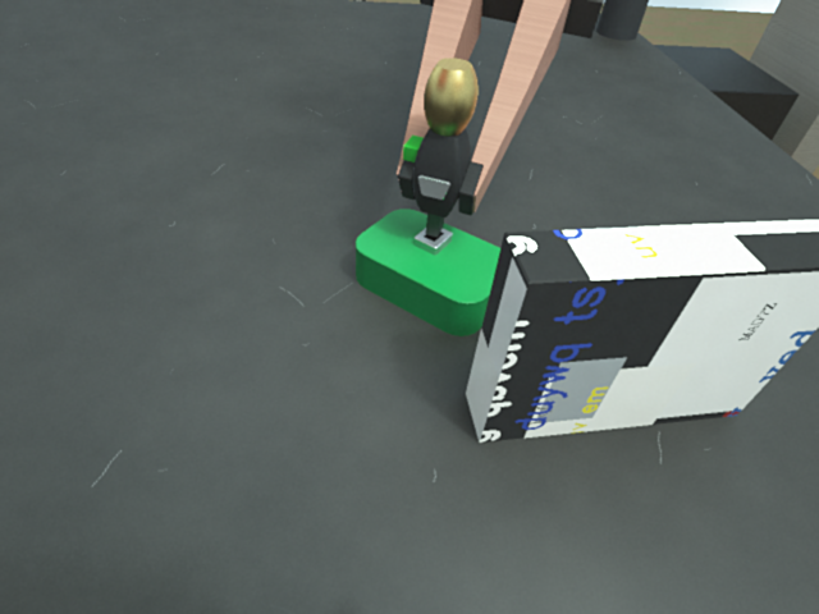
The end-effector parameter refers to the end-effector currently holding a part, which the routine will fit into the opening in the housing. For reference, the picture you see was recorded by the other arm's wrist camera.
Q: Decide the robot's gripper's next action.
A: Twist the part 15 degrees clockwise, as seen from its tail end. Then push it straight in.
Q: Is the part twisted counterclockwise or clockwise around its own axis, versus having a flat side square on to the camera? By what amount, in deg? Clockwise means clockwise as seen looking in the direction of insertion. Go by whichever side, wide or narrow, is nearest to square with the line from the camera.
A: Unclear from this view: somewhere between 32 degrees clockwise and 4 degrees clockwise. A closer look or another angle would help.
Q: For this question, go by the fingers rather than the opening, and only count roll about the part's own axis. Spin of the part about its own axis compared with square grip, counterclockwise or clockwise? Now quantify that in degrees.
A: Unclear from this view: somewhere between 9 degrees clockwise and 19 degrees counterclockwise. A closer look or another angle would help.
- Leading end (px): (434, 230)
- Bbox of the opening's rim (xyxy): [423, 228, 444, 242]
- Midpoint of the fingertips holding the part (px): (435, 196)
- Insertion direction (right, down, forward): [-0.06, 0.71, 0.70]
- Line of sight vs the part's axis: 55 degrees
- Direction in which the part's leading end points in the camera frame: [-0.07, 0.72, 0.70]
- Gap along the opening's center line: 2.6 mm
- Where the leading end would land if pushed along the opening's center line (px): (433, 234)
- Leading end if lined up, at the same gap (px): (434, 230)
